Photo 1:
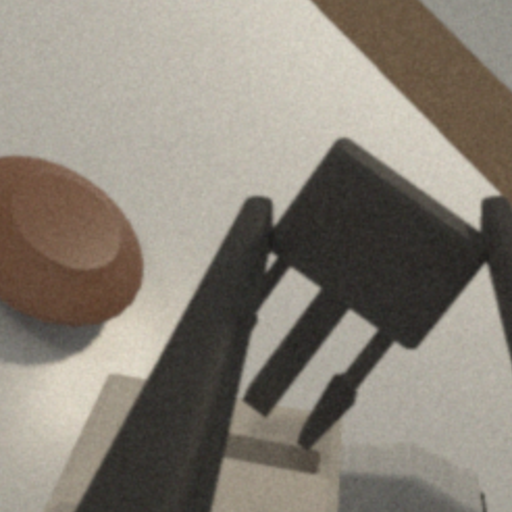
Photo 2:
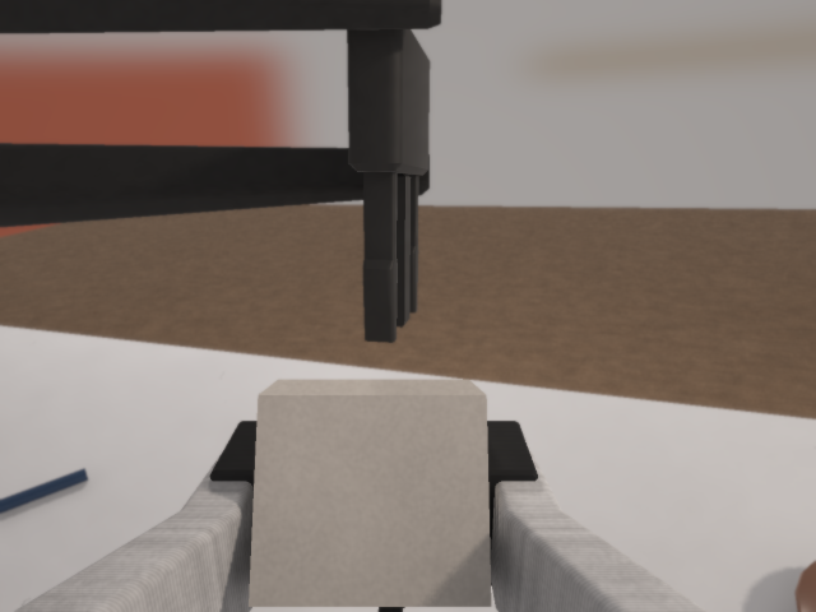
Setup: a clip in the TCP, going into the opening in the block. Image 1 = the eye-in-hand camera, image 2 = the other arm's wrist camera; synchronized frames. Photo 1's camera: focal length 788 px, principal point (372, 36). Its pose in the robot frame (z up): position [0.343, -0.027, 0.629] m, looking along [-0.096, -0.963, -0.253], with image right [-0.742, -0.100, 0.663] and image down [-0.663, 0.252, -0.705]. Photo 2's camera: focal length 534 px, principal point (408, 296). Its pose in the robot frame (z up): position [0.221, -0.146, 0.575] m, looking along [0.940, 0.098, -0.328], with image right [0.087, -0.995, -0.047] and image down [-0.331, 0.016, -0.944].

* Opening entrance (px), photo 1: (245, 448)
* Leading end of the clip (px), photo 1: (256, 402)
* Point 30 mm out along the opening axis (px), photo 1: (280, 296)
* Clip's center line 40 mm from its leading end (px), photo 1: (394, 220)
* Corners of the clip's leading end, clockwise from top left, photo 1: (206, 354), (314, 433), (308, 452), (196, 370)
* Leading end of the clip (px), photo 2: (393, 323)
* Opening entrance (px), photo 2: (393, 380)
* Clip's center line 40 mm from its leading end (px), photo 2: (394, 75)
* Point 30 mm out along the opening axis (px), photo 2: (393, 208)
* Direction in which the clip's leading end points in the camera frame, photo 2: [-0.01, 0.98, 0.20]
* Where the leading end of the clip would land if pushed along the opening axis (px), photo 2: (393, 380)
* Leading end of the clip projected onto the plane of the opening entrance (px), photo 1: (245, 448)
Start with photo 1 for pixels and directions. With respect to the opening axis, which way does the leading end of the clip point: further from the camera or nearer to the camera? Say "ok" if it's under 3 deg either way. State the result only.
ok
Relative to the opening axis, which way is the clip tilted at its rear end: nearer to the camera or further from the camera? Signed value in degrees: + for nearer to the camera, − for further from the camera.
-1
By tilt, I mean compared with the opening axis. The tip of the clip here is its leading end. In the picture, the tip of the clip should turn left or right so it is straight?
right
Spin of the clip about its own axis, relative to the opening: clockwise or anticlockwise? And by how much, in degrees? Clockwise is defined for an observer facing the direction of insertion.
Clockwise, 10 deg
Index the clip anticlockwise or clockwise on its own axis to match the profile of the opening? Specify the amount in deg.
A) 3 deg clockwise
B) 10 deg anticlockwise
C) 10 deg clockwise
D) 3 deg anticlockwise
B
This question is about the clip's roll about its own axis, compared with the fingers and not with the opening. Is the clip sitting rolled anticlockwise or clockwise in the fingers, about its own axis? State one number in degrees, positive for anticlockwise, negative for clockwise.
-10
